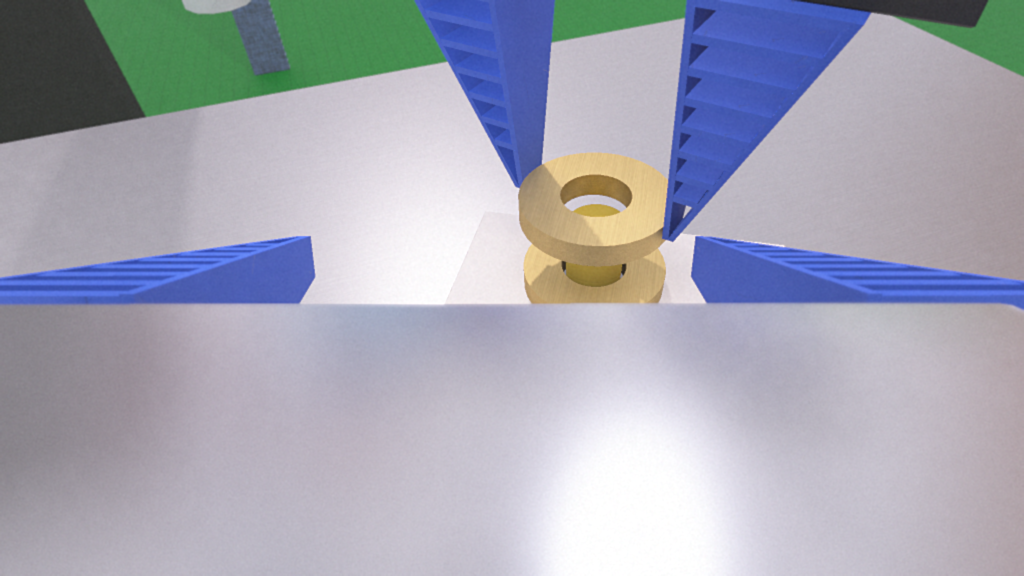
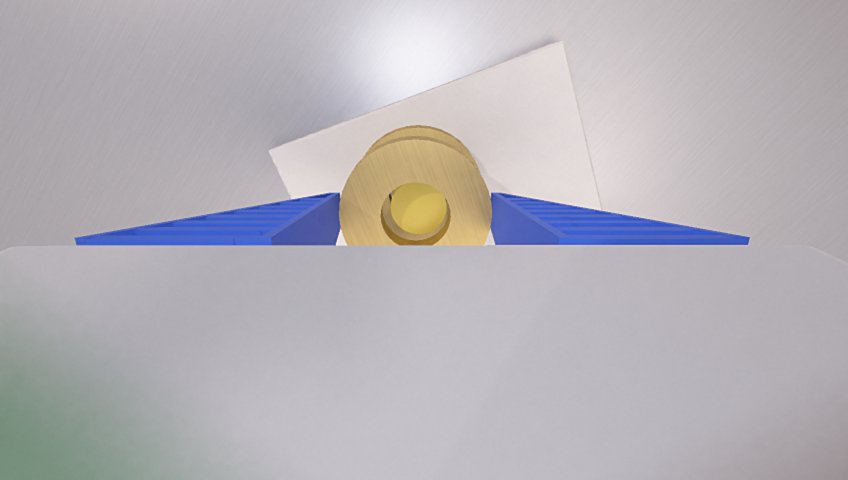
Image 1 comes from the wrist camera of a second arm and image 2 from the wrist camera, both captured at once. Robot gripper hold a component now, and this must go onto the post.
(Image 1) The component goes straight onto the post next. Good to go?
Yes. It's lined up and straight, so guide it straight on.
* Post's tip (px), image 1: [596, 221]
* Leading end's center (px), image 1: [594, 215]
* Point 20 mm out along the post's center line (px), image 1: [601, 163]
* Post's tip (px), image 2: [418, 207]
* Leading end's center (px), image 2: [415, 209]
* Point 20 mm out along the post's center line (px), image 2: [419, 229]
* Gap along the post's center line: 1.8 mm
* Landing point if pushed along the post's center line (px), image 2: [415, 207]
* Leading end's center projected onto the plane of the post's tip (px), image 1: [594, 220]
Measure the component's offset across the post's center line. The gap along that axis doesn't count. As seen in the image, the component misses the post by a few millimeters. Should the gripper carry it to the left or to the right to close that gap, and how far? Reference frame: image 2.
To the right, 0.9 mm
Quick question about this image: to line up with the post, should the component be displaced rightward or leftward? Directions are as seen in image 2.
It should be displaced rightward.
